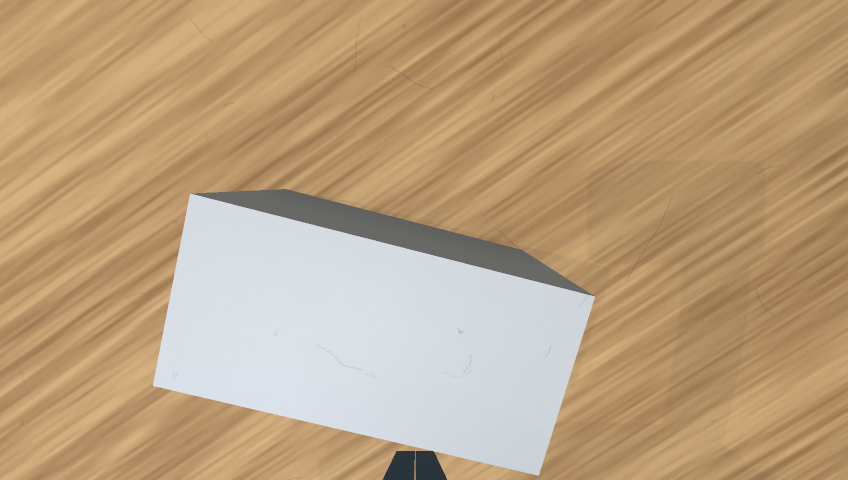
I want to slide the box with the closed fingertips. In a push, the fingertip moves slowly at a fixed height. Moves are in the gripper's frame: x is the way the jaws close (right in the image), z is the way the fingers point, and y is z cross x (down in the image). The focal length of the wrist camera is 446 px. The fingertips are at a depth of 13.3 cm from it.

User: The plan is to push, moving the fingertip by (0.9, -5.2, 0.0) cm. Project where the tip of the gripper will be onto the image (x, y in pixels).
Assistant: (448, 284)

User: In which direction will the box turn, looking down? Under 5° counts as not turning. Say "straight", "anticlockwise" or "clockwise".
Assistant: anticlockwise
